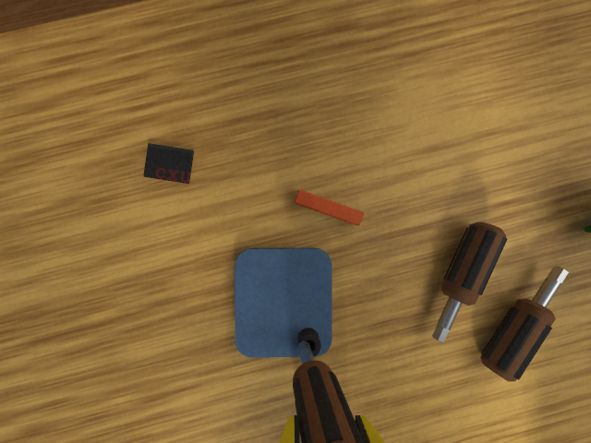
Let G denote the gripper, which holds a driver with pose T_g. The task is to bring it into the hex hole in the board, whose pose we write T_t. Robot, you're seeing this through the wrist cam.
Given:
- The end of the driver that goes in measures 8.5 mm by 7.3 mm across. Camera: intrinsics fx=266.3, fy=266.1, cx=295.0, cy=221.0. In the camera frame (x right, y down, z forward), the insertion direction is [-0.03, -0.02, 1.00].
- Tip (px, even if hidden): (303, 346)
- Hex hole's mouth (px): (309, 346)
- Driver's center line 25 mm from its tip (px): (310, 369)
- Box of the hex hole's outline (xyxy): [303, 339, 315, 352]
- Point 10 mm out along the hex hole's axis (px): (310, 353)
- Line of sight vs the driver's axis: 31°
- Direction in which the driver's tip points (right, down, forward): [-0.12, -0.07, 0.99]
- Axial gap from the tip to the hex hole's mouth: 1 mm
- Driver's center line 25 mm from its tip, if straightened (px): (306, 367)
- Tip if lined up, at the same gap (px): (309, 346)
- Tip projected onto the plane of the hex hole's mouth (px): (303, 345)
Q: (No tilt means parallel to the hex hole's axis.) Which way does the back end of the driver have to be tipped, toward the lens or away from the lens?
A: Toward the lens
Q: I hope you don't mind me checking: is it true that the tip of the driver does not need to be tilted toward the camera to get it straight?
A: Yes
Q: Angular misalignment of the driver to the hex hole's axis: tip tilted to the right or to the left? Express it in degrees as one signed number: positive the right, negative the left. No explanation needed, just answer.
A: -5
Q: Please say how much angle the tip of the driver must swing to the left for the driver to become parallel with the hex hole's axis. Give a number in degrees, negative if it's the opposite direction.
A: -5
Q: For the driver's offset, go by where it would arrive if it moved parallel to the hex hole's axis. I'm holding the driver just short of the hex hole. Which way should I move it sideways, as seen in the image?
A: Right.
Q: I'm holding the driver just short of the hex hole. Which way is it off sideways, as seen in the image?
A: Left.
